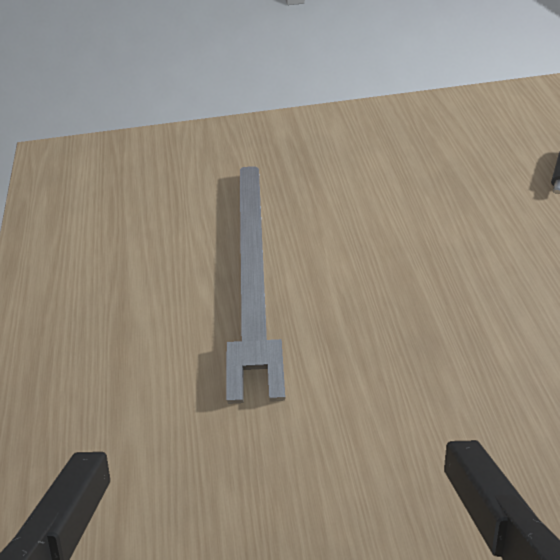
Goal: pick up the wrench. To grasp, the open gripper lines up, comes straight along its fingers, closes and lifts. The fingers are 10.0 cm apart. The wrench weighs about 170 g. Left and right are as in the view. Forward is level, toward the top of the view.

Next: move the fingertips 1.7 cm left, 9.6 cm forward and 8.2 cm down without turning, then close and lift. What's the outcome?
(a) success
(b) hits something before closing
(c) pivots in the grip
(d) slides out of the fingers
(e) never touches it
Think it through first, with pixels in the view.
Open fingertips: (164, 302) and (333, 298)
Their height above the table: 0.7 cm
Way in: clear.
The fingers overlap it by 0.6 cm from their tips.
Width at the pads: 1.3 cm
Once gripped, the pads press on it head-on.
Weight: about 170 g
Center of mass: (252, 277)
The pads can hold that.
Answer: a
